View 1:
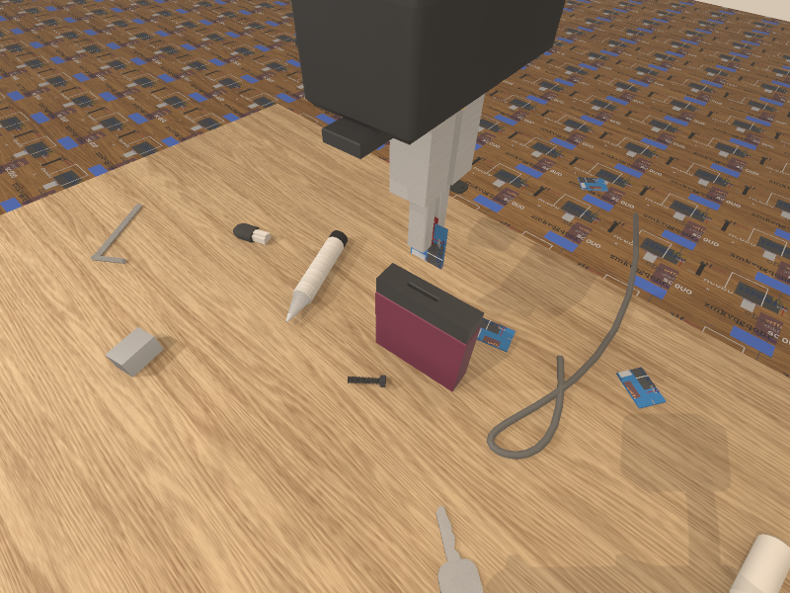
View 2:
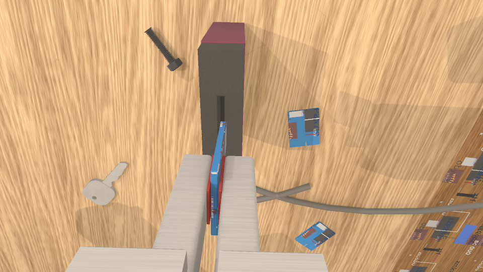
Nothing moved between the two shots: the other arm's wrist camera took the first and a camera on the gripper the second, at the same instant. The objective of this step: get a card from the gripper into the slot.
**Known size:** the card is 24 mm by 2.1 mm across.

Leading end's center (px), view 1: (426, 260)
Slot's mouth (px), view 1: (422, 291)
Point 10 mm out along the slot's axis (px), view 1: (423, 282)
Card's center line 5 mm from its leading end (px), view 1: (426, 254)
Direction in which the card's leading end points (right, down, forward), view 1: [-0.01, 0.63, 0.78]
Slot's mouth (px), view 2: (221, 121)
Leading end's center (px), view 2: (223, 149)
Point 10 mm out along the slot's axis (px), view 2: (220, 131)
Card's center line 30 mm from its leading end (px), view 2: (215, 201)
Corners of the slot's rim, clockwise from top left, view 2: (218, 96), (224, 96), (224, 144), (218, 143)
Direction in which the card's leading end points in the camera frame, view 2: [0.02, -0.47, 0.88]
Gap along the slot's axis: 28.0 mm
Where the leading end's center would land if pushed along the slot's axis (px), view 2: (226, 118)
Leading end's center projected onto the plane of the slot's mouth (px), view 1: (422, 288)

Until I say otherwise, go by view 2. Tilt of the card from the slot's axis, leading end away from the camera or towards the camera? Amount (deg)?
Away, 0.4°

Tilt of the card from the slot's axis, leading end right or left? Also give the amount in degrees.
Right, 1.4°

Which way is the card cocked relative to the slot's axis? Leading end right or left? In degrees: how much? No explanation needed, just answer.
Right, 1.4°

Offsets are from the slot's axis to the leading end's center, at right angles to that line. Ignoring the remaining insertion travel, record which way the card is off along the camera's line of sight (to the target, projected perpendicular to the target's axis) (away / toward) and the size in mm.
Toward, 1.8 mm

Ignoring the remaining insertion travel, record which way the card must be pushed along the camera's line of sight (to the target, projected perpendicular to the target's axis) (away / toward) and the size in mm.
Away, 1.8 mm

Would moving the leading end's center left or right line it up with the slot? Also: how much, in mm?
Left, 2.2 mm

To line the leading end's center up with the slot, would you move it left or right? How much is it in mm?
Left, 2.2 mm
